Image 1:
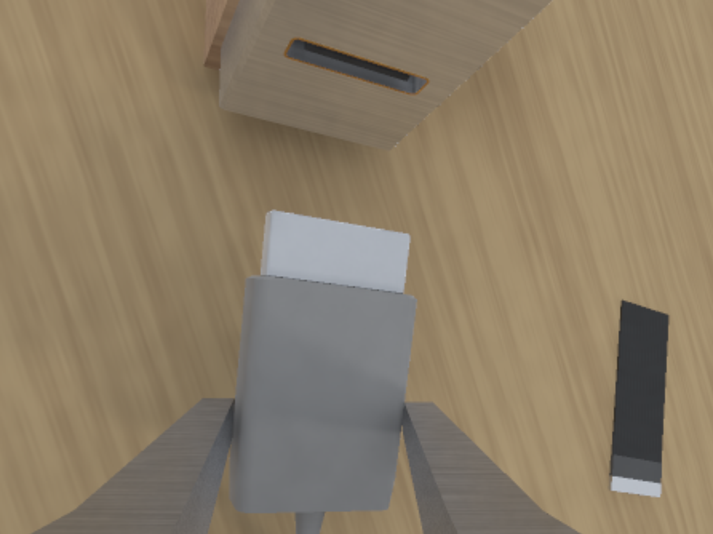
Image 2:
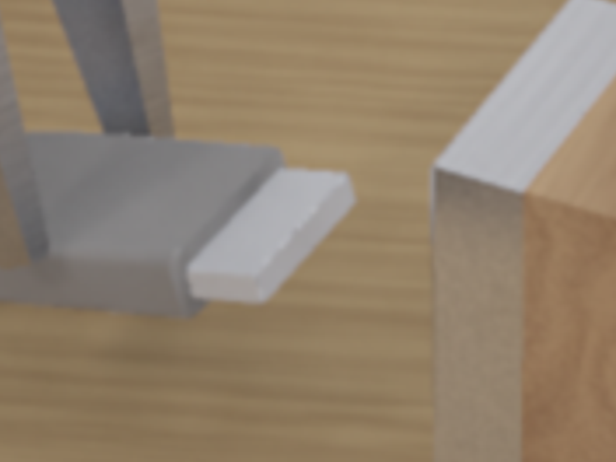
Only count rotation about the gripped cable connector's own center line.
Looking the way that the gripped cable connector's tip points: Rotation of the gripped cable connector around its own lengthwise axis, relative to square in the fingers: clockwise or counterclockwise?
Clockwise

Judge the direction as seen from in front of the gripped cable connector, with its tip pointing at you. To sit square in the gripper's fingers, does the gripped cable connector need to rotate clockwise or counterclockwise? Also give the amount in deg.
18° clockwise

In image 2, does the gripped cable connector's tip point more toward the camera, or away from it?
Toward

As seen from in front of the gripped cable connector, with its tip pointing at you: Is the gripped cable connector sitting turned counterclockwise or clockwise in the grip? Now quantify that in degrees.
18° counterclockwise
